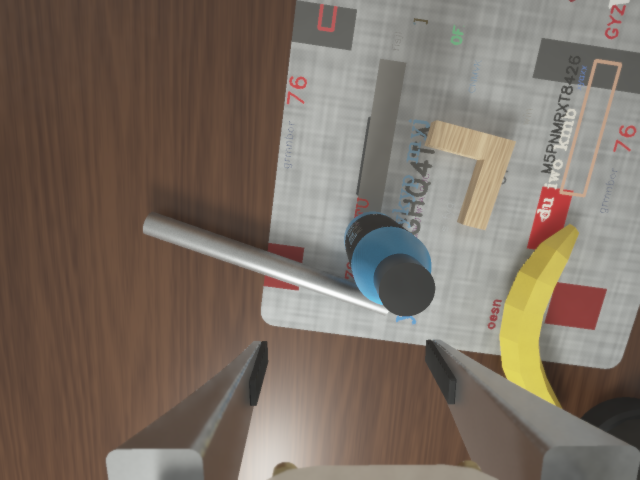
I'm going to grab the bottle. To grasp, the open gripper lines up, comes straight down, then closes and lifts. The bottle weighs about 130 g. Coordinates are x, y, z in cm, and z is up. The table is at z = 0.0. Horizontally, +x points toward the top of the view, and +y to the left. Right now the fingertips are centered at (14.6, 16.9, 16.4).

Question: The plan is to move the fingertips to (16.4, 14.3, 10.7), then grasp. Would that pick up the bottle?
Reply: Yes
